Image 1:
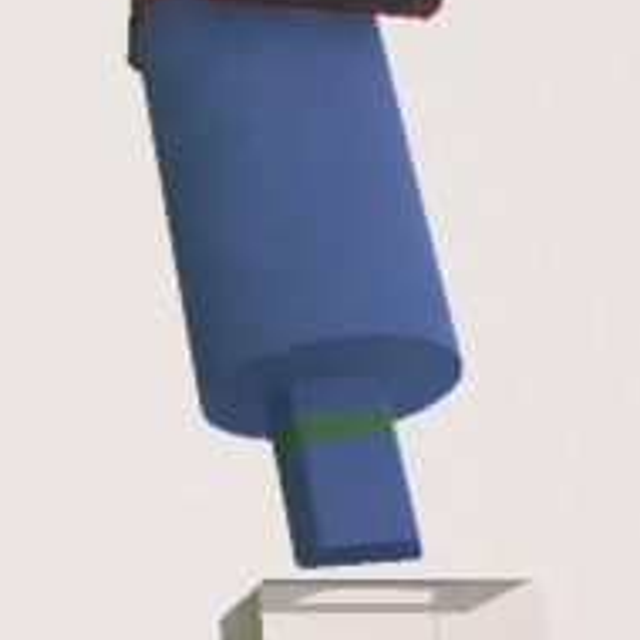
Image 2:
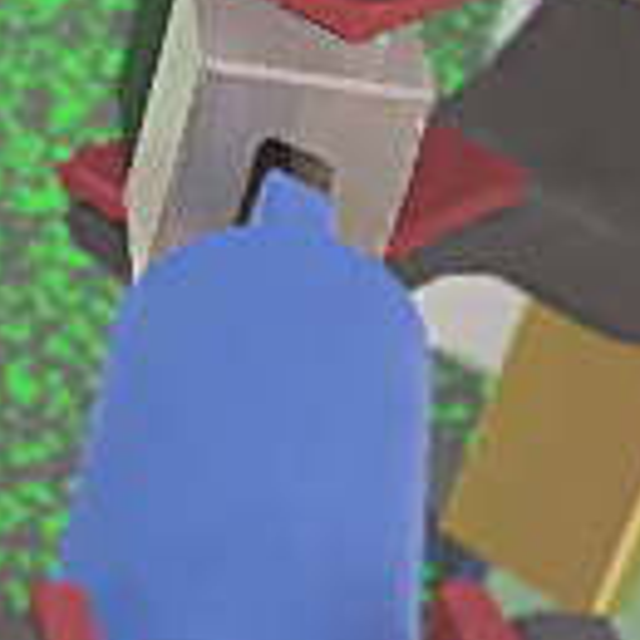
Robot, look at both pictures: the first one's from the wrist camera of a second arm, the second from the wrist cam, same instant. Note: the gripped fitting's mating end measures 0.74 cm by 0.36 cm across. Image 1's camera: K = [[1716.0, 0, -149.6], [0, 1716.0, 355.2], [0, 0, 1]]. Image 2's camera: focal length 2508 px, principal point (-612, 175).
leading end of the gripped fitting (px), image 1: (365, 554)
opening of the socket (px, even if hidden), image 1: (370, 596)
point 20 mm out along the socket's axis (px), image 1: (341, 264)
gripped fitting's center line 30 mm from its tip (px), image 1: (273, 120)
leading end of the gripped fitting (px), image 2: (283, 233)
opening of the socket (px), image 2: (281, 206)
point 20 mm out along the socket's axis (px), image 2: (328, 451)
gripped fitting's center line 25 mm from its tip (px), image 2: (235, 572)
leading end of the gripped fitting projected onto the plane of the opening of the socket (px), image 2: (278, 207)
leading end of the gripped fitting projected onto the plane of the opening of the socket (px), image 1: (368, 597)
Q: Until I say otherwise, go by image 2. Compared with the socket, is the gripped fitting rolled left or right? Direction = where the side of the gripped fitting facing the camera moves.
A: right
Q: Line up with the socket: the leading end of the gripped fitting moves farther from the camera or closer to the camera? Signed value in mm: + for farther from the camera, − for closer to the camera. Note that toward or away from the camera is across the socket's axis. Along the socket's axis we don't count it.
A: 0.0
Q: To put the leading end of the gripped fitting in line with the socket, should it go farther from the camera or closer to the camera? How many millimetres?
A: 0.0 mm
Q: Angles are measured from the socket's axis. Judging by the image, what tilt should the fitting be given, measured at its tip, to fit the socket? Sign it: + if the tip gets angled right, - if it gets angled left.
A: -10°
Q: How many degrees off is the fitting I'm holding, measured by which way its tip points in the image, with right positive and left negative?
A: 10°
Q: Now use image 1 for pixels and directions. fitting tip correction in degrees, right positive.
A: -6
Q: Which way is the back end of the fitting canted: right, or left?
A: It's canted left.
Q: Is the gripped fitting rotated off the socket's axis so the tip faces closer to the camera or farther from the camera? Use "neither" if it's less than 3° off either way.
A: closer
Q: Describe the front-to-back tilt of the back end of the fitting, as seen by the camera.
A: Leaning away from the camera
